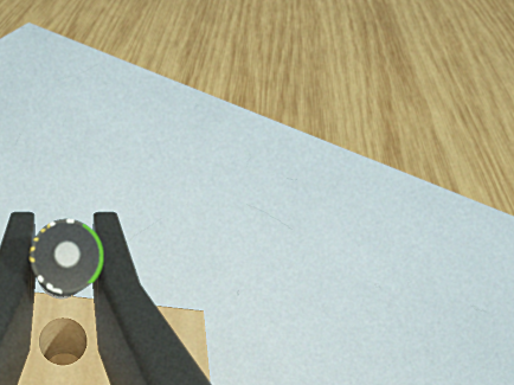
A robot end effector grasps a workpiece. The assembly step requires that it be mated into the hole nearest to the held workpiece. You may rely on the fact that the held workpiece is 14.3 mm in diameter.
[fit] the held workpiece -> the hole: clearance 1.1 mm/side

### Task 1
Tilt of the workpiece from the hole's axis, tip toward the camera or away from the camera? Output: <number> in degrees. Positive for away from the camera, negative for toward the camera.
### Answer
28
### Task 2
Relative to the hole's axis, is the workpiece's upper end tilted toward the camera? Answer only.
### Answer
Yes
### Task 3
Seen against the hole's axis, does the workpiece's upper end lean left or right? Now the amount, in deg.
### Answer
Right, 1 deg
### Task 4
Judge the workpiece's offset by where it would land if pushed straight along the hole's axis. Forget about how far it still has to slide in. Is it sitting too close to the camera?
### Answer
No
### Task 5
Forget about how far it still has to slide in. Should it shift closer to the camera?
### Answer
Yes
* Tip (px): (61, 273)
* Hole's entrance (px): (63, 340)
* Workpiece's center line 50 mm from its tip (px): (66, 254)
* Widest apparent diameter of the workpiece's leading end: 50 px
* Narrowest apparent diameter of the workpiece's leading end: 48 px
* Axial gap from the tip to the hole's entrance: 3.54 cm
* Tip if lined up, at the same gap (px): (60, 284)
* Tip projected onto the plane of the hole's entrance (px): (63, 330)
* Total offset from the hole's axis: 0.37 cm
